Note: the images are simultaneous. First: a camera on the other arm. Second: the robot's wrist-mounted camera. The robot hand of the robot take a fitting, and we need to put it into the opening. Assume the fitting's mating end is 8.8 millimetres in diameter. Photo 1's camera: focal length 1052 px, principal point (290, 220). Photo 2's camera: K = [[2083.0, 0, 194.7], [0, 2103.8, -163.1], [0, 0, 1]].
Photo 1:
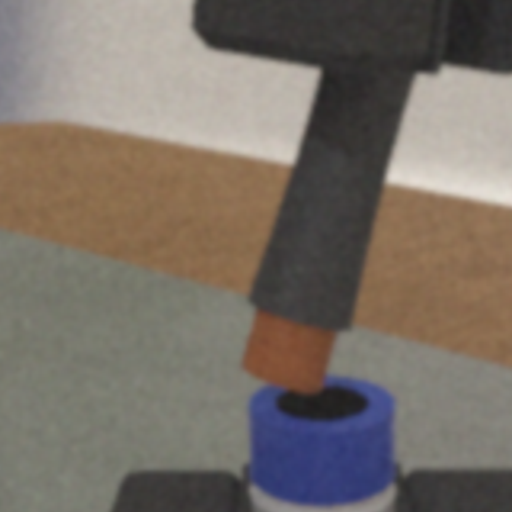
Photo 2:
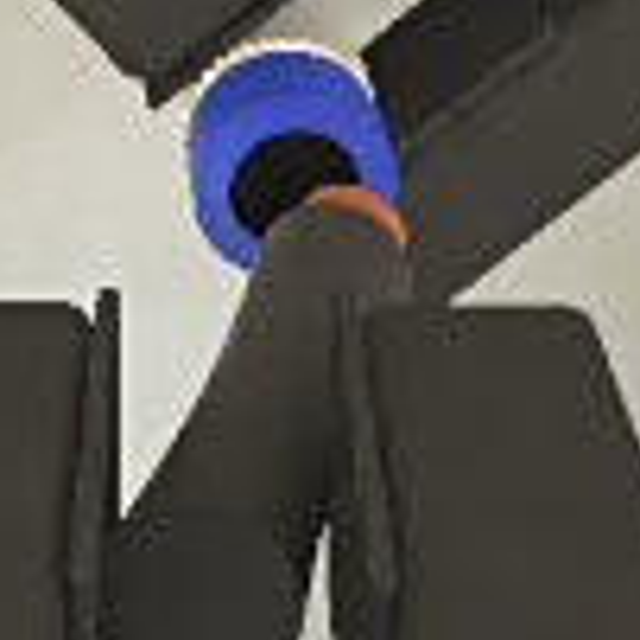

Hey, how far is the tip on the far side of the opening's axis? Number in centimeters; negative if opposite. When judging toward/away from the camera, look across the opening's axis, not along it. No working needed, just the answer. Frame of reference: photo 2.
+0.33
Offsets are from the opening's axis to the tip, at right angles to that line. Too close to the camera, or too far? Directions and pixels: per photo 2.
Too far.
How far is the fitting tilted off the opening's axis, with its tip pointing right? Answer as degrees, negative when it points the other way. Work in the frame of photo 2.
+15
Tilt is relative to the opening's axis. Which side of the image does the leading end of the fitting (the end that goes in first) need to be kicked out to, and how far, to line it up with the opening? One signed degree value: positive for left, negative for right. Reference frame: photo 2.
15°
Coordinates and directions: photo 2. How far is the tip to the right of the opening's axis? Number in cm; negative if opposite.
+0.29
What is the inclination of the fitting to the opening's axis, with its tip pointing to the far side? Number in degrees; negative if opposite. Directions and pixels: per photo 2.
+11
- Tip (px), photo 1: (280, 378)
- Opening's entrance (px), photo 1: (321, 402)
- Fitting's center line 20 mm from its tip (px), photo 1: (334, 190)
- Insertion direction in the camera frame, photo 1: [0.01, 0.98, 0.22]
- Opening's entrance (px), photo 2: (295, 190)
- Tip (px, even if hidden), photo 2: (348, 239)
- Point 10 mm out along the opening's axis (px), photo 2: (311, 260)
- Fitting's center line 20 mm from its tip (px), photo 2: (297, 361)
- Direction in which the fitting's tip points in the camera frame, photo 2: [0.23, -0.21, 0.95]
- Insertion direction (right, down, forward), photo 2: [-0.07, -0.33, 0.94]
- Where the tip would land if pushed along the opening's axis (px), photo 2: (342, 217)
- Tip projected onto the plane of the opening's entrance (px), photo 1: (281, 407)
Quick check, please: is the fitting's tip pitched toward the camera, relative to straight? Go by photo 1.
Yes
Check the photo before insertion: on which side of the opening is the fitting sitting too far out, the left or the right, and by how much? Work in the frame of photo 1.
The left, 4.2 mm
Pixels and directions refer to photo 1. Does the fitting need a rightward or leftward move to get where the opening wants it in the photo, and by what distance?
Rightward, 4.2 mm
